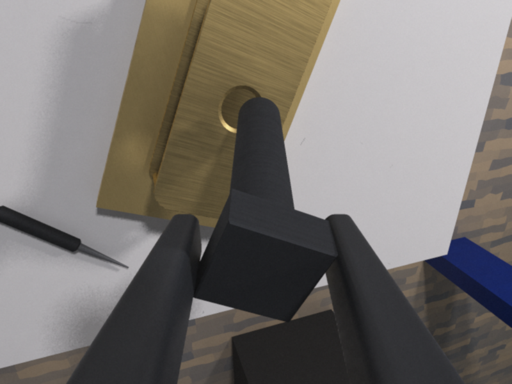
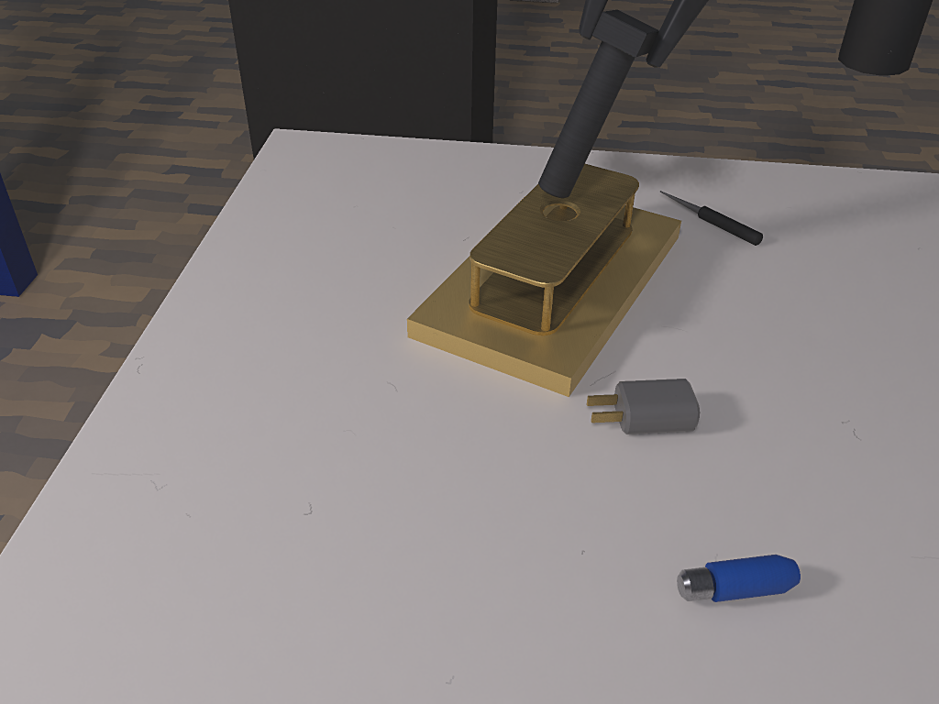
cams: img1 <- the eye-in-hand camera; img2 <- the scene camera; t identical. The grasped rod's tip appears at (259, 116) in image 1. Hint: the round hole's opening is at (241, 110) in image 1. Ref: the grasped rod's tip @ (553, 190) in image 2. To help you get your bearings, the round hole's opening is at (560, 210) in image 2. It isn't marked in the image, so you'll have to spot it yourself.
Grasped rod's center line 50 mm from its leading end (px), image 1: (260, 167)
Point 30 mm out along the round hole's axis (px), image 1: (261, 123)
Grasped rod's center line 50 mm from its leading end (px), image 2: (588, 114)
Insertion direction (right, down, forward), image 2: [-0.01, 0.76, 0.64]
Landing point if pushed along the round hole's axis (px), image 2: (551, 208)
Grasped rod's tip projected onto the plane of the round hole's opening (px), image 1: (251, 111)
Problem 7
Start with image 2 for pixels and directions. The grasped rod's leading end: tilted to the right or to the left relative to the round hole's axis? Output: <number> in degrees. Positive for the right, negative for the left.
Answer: -19
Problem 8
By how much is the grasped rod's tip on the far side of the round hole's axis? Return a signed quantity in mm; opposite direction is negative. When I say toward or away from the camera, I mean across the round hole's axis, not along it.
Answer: +1
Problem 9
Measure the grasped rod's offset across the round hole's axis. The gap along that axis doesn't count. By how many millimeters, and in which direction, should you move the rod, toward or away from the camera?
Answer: 1 mm toward the camera
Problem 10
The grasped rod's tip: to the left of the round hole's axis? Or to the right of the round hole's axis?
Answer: Left
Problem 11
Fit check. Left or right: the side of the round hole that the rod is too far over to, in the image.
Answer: Left
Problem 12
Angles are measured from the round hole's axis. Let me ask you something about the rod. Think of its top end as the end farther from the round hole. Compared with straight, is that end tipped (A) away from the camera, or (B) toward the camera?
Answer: A
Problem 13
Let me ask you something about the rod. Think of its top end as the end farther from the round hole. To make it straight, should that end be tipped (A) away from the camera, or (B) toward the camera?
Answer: B
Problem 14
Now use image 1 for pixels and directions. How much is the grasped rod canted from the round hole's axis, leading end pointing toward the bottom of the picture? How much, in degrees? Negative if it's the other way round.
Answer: -8
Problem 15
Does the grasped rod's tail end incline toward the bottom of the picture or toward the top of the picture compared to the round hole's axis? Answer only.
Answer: Down
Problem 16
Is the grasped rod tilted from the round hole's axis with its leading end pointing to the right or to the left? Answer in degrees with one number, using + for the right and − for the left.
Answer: +19
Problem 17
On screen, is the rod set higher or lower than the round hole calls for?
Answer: lower
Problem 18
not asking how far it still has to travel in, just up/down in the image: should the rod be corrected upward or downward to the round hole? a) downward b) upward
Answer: b
